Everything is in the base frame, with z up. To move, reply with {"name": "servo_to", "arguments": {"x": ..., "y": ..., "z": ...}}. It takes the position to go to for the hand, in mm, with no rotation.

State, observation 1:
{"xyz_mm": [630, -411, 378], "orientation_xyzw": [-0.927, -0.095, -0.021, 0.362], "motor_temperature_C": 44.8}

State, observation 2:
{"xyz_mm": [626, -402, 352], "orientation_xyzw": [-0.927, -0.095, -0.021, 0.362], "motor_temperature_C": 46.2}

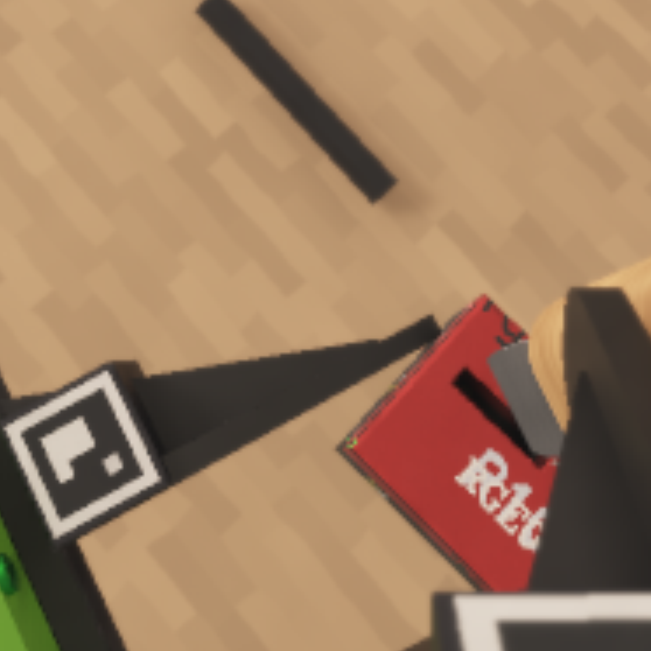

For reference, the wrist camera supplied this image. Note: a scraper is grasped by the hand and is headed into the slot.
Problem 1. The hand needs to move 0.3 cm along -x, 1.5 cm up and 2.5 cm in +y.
{"name": "servo_to", "arguments": {"x": 623, "y": -377, "z": 367}}
